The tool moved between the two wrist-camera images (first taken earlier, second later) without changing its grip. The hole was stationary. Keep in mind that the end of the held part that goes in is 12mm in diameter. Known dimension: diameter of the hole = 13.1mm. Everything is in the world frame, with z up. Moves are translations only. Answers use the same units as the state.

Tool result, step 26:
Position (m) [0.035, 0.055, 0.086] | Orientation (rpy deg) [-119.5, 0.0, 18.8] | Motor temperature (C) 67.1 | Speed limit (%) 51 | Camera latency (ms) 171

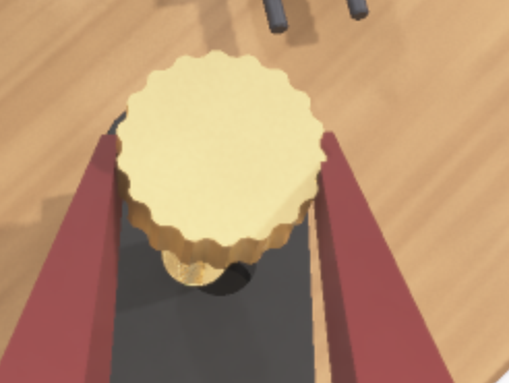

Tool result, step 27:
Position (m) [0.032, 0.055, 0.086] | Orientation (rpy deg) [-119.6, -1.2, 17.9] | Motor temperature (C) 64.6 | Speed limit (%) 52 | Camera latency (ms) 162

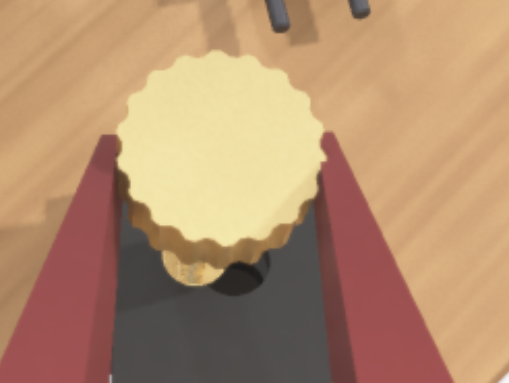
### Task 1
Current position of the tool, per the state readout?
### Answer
[0.032, 0.055, 0.086]
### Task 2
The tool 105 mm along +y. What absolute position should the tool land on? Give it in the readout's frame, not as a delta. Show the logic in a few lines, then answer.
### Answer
Now at [0.032, 0.055, 0.086]
Move by [0.000, 0.105, 0.000]
x: 0.032 + 0.000 = 0.032
y: 0.055 + 0.105 = 0.160
z: 0.086 + 0.000 = 0.086
Final answer: [0.032, 0.160, 0.086]
